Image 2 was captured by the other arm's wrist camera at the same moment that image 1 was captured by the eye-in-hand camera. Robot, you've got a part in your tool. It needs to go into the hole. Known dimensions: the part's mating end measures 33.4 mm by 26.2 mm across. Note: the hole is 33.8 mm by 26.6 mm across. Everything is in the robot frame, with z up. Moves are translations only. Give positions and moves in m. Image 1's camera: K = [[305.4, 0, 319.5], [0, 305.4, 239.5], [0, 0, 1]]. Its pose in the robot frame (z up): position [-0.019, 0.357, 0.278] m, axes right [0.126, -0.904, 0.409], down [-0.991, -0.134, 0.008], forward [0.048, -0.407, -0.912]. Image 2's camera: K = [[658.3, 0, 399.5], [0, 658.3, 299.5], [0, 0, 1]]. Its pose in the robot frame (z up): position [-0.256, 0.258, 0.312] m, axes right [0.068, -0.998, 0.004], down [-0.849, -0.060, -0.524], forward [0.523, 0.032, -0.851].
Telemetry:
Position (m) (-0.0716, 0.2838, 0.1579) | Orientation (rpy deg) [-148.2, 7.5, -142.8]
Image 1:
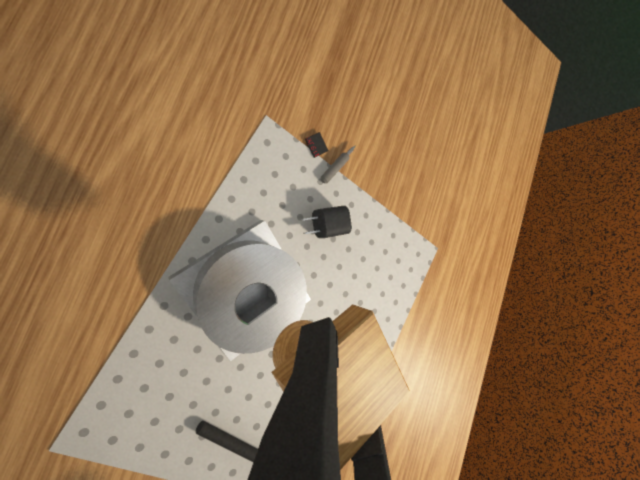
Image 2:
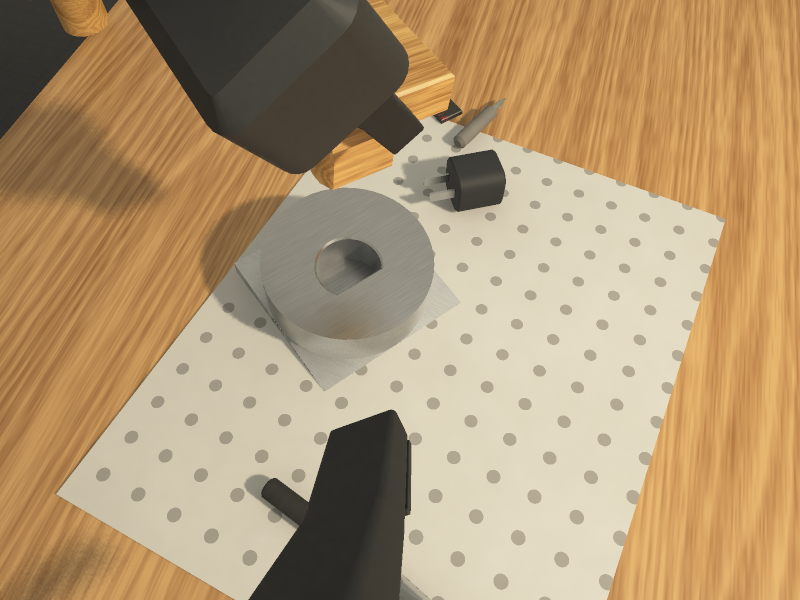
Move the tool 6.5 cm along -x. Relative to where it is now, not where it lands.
(-0.0650, 0.0000, 0.0000)

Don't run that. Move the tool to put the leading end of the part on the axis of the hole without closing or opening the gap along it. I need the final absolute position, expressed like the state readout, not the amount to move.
(-0.0717, 0.2837, 0.1579)
